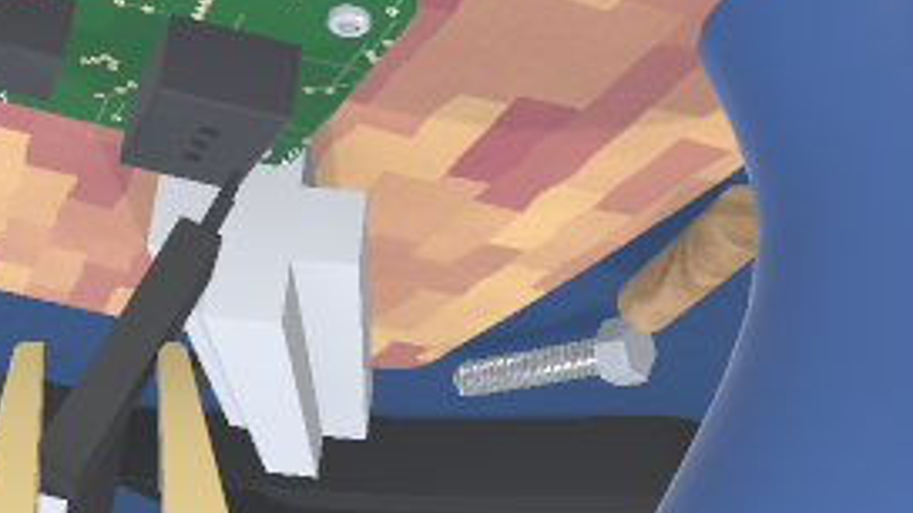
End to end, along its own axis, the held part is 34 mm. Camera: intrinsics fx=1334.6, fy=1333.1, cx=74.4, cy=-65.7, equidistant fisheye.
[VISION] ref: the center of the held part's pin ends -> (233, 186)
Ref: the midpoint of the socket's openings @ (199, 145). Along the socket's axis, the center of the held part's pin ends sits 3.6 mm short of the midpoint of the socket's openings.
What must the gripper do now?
Tilt the held part's rear end 20° right and 3° farther from the camera, pivoting on its tip. Turn it 10° clockwise, as seen from its rear end. Shift the held part 4.0 mm left and 0.8 mm closer to the camera. Then push it straight in.
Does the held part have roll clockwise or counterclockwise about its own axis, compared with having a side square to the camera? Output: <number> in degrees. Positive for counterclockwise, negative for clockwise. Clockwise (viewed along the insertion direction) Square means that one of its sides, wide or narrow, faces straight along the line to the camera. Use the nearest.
6
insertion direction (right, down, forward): [0.19, -0.83, 0.52]
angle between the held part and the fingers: 39°
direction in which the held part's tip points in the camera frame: [0.52, -0.71, 0.48]
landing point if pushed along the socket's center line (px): (238, 154)
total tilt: 20°
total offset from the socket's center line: 4.1 mm
